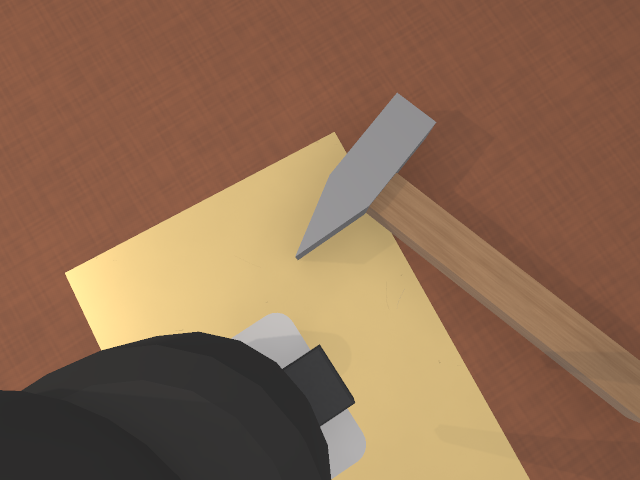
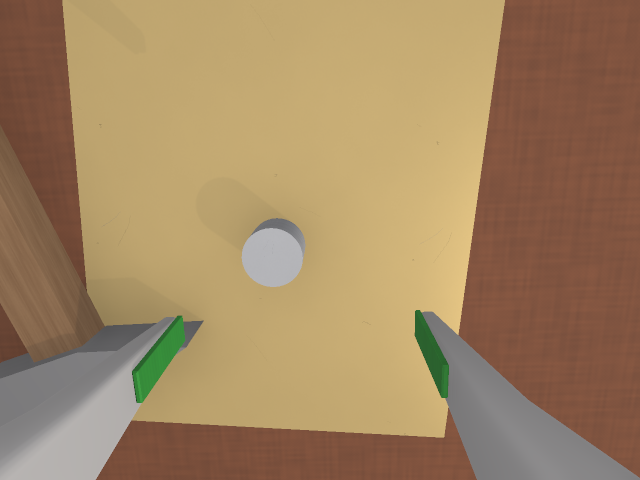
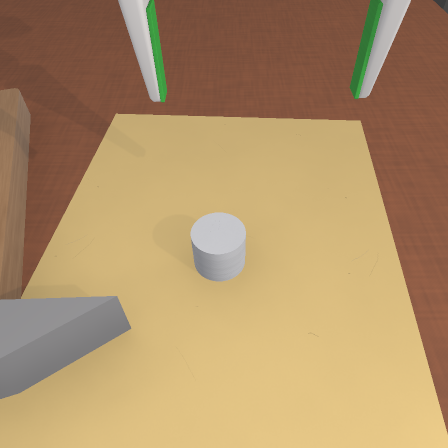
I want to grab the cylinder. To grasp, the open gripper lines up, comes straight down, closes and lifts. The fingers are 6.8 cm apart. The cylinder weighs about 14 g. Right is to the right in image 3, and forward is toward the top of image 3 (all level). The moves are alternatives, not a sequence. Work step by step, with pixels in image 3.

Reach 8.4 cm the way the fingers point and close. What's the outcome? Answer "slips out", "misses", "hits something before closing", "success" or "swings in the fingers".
Open fingertips: [187, 241] and [315, 240]
Their height above the table: 1.5 cm
Way in: clear.
The fingers overlap it by 0.9 cm from their tips.
Width at the pads: 2.8 cm
Once gripped, the pads press on it head-on.
Weight: about 14 g
Center of mass: [218, 246], 0.1 cm horizontally from the middle of where it's gripped
The pads can hold that.
Answer: success

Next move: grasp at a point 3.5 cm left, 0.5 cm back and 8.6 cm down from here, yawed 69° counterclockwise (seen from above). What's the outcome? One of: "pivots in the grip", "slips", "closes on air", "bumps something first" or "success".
Open fingertips: [155, 305] and [210, 209]
Their height above the table: 1.3 cm
Way in: clear.
The fingers overlap it by 1.1 cm from their tips.
They meet a corner or a slope.
That's too steep for friction to hold.
Answer: slips

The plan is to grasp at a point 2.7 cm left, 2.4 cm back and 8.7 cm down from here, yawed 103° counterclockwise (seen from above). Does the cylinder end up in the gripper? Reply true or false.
Open fingertips: [188, 233] and [212, 347]
Their height above the table: 1.2 cm
Way in: clear.
The fingers overlap it by 1.1 cm from their tips.
They only catch its edge, so the first finger pushes it aside.
Answer: false

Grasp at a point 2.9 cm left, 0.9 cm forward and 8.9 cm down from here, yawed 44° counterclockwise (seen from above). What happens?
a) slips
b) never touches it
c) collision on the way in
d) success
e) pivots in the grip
Open fingertips: [149, 269] and [241, 204]
Their height above the table: 1.0 cm
Way in: clear.
The fingers overlap it by 1.3 cm from their tips.
They meet a corner or a slope.
That's too steep for friction to hold.
Answer: a
